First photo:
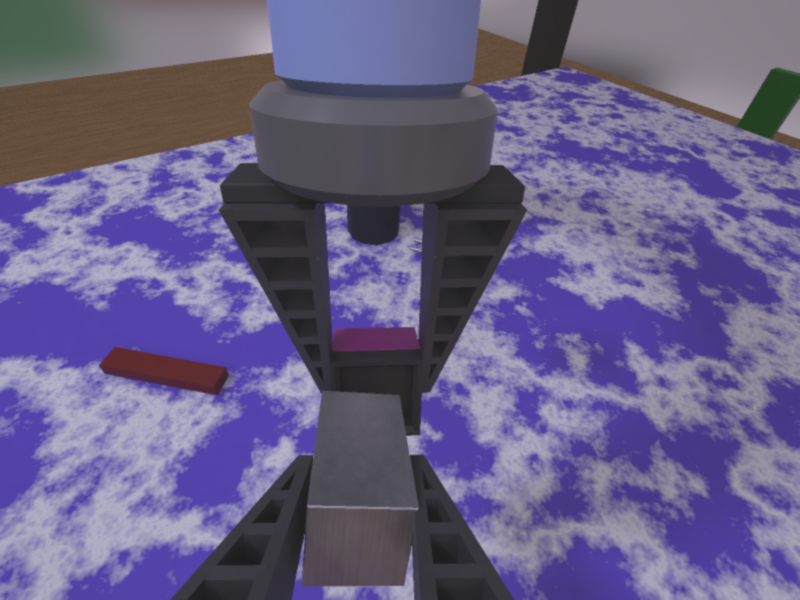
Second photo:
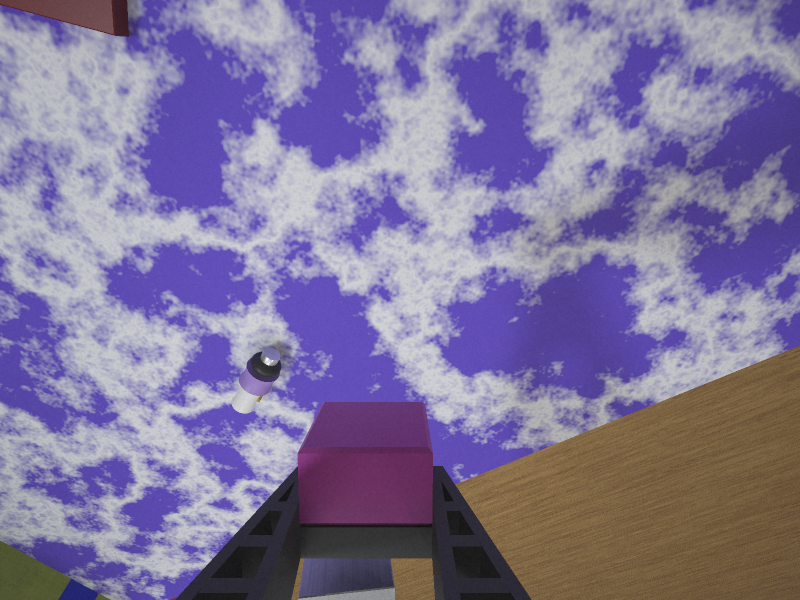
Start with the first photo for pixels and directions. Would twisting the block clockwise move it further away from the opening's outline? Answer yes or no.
Yes

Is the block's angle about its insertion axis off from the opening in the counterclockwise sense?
No.

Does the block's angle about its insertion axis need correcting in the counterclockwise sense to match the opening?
Yes.

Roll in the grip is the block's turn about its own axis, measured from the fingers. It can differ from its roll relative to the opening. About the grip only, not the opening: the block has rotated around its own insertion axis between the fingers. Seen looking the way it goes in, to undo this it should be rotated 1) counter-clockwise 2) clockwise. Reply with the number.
1

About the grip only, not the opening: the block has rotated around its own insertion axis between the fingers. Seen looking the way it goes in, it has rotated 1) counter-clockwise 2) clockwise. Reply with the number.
2

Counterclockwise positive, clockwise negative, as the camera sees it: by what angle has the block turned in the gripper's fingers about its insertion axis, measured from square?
-7°

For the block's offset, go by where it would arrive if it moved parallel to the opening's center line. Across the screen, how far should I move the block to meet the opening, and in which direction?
7.7 mm to the right

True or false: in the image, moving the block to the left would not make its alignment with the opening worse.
False

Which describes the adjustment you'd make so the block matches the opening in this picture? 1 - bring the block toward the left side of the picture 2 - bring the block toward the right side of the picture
2
